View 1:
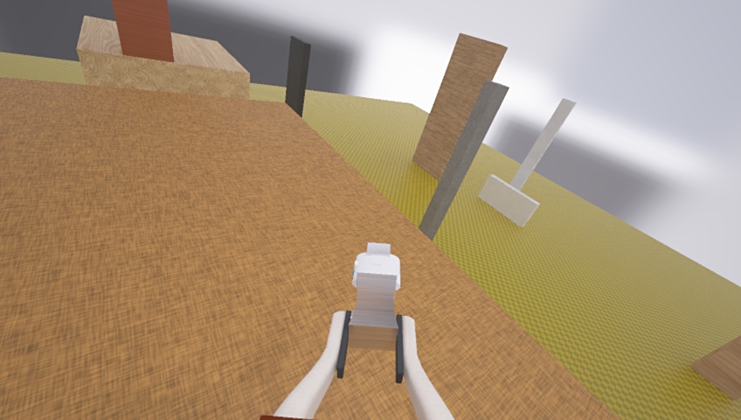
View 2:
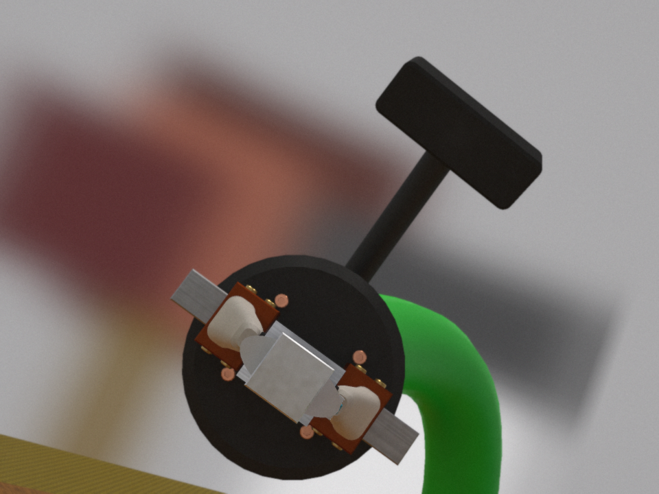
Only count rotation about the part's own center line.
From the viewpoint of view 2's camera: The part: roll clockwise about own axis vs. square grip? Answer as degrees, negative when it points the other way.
0
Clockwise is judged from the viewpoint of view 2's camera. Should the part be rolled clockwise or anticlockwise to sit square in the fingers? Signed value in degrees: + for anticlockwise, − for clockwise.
0
